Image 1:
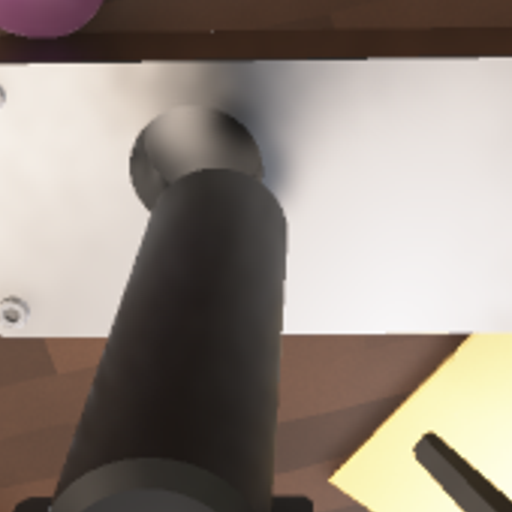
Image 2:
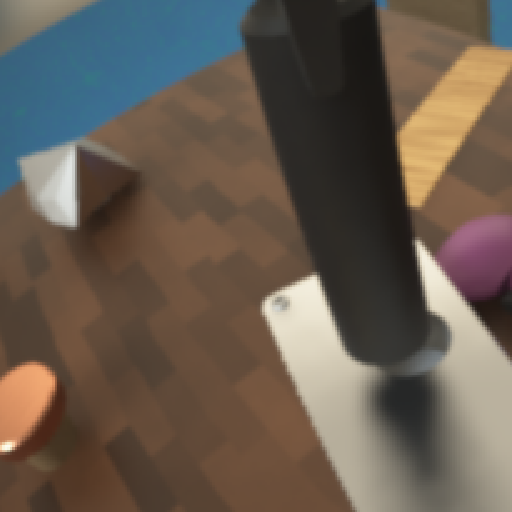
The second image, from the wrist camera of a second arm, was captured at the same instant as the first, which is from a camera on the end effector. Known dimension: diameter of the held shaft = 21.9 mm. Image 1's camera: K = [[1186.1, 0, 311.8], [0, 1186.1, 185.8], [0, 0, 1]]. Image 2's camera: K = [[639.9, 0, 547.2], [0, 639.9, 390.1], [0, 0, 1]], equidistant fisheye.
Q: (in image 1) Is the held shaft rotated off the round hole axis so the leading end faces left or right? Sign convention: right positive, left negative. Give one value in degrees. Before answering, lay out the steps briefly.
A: Leading end at [219, 228]
50 mm back along its center line: [187, 391]
If it were straight, that would be at [187, 391]
The difference has a component of 0.0 px left
At about 8.4 px/mm, that's 0.0 / 8.4 = 0.0 mm
Its rear end leans asin(0.0 / 50) = 0° that way
Answer: 0
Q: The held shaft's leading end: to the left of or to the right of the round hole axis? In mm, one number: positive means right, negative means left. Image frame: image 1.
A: 5.8
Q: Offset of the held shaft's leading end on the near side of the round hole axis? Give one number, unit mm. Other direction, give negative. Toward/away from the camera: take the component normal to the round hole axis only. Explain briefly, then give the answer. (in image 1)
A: Image 1: leading end at [219, 228], round hole at [196, 169]
Image 2: leading end at [387, 334], round hole at [409, 340]
Let g be the gap along the axis, d the offset away from image 1's camera, and s the offset to the right in image 1
s ≈ 5.8 mm
In image 1 it looks 8.0 mm out along the axis: 0.36 g + 0.93 d - 0.04 s = 8.0
In image 2 it looks 2.7 mm out along the axis: 0.65 g + 0.01 d - 0.76 s = 2.7
Solving: g = 10.9 mm, d = 4.6 mm
Answer: -4.6
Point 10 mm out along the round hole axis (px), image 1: [190, 191]
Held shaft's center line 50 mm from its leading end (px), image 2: [340, 158]
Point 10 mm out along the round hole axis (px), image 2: [402, 314]
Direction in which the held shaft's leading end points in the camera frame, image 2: [-0.01, 0.57, 0.82]
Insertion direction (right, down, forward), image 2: [-0.01, 0.57, 0.82]
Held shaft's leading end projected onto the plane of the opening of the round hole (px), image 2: [395, 362]
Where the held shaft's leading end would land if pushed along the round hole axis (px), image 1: [224, 203]
